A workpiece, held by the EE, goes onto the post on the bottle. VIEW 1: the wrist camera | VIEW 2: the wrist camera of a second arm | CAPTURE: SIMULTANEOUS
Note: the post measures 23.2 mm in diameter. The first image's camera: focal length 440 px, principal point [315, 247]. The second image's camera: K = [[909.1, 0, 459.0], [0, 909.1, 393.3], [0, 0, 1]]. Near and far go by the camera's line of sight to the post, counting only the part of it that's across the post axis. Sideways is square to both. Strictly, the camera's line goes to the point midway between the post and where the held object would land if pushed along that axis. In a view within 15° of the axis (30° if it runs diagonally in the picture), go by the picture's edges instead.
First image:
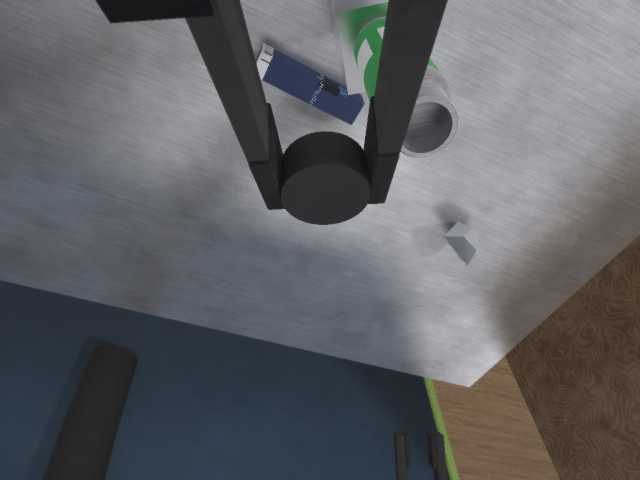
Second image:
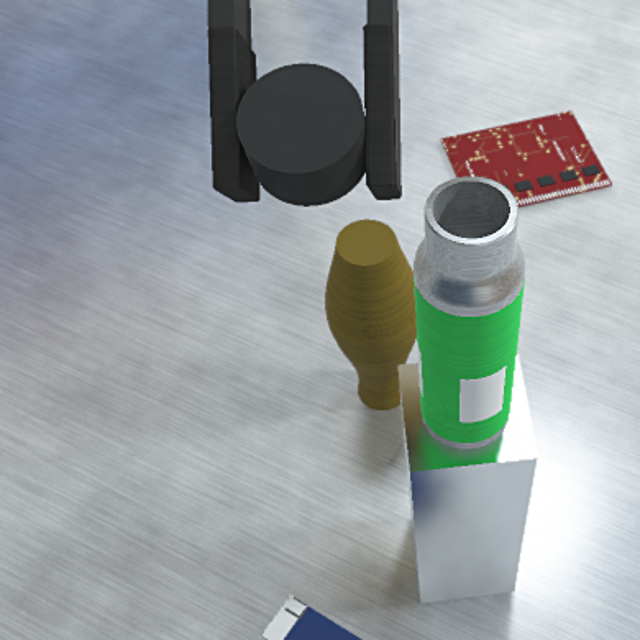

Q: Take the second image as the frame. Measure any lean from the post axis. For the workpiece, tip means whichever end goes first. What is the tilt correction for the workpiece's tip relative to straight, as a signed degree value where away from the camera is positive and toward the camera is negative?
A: -14°
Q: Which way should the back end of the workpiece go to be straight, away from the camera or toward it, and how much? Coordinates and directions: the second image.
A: Away from the camera, 14 degrees.
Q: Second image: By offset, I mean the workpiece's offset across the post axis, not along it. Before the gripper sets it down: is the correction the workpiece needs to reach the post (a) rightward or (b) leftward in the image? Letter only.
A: a
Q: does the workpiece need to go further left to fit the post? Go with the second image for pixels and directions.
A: no
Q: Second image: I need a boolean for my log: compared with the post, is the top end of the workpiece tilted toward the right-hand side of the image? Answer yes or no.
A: no
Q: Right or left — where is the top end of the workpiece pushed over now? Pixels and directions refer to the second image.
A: It is pushed over to the left.
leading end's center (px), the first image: [323, 164]
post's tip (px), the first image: [425, 128]
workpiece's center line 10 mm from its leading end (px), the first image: [325, 187]
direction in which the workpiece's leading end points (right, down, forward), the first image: [-0.03, -0.81, 0.58]
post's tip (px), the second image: [471, 209]
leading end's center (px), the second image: [311, 153]
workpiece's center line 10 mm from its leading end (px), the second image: [303, 128]
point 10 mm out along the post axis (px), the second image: [472, 179]
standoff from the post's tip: 18.4 mm
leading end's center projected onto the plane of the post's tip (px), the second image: [321, 211]
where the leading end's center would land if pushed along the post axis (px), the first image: [320, 138]
